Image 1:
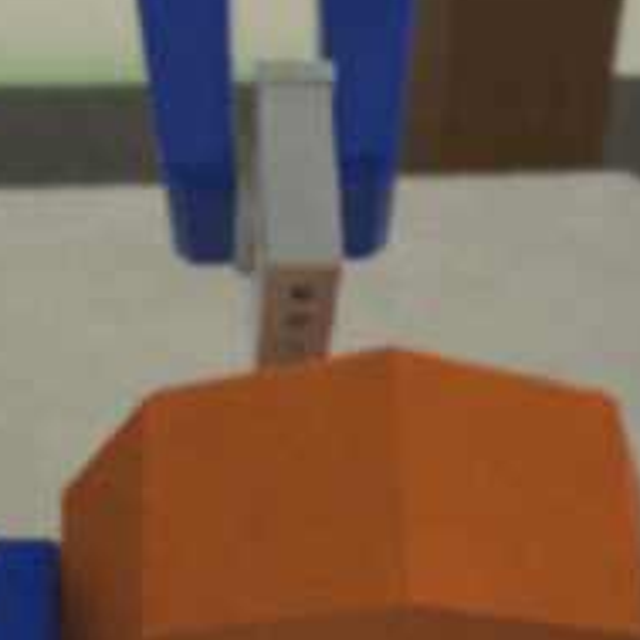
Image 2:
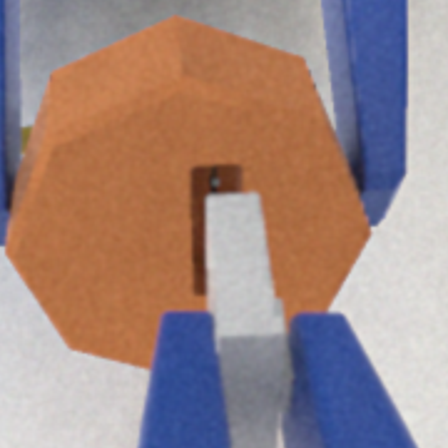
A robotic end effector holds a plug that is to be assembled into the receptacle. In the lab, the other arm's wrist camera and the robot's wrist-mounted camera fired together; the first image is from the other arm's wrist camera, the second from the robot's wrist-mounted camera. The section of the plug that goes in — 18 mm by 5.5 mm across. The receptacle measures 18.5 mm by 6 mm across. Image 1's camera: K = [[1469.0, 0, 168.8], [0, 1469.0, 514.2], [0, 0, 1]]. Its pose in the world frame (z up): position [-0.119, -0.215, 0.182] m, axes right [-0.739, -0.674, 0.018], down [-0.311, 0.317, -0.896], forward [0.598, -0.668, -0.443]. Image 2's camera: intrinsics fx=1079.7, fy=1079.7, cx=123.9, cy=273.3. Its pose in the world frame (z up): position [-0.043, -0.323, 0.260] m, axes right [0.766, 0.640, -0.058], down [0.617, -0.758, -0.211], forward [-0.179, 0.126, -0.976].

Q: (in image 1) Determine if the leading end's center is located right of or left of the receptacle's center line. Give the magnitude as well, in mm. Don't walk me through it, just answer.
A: Left, 1 mm
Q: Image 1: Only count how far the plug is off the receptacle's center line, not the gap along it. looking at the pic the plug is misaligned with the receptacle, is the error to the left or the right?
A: to the left
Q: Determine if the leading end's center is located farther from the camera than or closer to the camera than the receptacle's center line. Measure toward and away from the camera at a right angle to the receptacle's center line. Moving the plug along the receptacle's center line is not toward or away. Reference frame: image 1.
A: Closer
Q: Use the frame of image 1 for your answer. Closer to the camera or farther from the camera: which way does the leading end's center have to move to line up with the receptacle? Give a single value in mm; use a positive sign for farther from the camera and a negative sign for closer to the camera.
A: +3
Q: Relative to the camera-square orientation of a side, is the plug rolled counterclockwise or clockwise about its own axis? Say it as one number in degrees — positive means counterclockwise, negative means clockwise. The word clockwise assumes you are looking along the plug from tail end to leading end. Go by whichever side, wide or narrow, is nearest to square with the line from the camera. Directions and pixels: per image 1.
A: +6
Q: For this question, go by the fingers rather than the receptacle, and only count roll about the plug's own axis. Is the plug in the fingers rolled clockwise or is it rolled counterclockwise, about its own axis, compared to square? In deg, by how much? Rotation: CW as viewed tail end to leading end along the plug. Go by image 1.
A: Counterclockwise, 5°
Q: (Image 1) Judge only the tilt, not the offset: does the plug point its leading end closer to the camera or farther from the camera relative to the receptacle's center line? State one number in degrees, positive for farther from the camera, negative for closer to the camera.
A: -10
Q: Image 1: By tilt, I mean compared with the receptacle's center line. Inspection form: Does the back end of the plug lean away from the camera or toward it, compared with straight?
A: The back end leans 10° away from the camera.
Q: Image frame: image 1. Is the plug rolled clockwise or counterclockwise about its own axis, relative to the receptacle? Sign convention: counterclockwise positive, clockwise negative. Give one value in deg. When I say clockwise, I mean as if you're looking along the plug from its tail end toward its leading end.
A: 0
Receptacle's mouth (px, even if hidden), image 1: (309, 466)
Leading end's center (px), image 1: (294, 346)
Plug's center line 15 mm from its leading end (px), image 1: (287, 199)
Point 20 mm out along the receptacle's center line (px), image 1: (300, 236)
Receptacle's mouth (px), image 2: (216, 233)
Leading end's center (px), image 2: (232, 253)
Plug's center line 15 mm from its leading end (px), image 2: (244, 360)
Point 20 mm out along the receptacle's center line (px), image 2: (231, 342)
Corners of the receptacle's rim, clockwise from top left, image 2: (189, 166), (242, 163), (242, 294), (193, 297)
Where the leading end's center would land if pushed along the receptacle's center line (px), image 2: (225, 211)
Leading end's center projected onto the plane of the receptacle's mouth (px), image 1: (298, 449)
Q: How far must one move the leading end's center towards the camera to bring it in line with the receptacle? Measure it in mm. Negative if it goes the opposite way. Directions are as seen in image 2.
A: -3
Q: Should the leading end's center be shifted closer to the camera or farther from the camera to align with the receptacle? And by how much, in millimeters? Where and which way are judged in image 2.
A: Farther, 3 mm
